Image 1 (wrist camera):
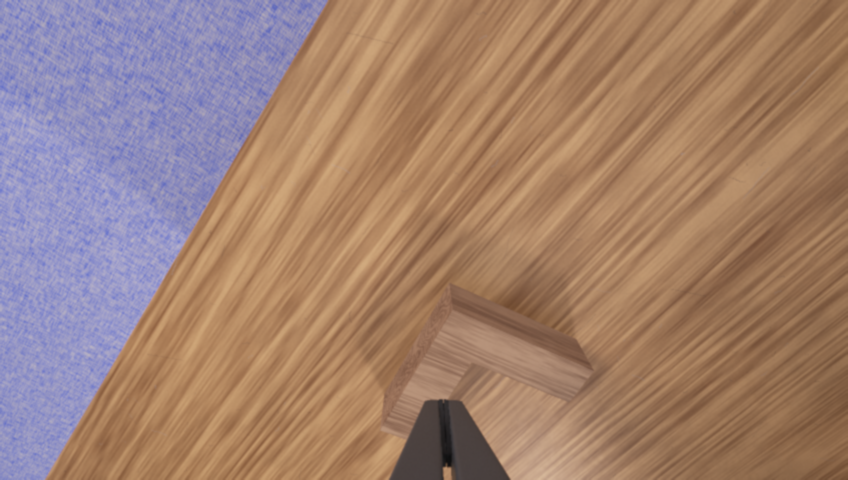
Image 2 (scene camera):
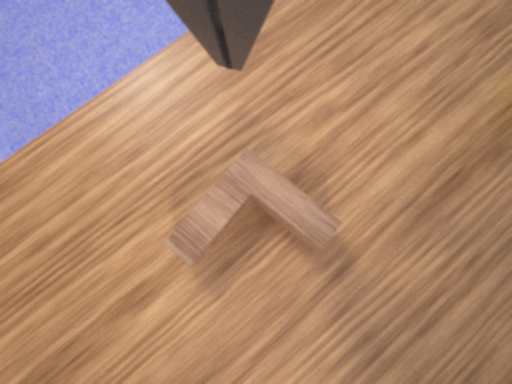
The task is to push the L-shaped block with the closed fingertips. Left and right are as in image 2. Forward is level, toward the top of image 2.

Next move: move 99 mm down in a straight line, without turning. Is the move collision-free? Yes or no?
Yes
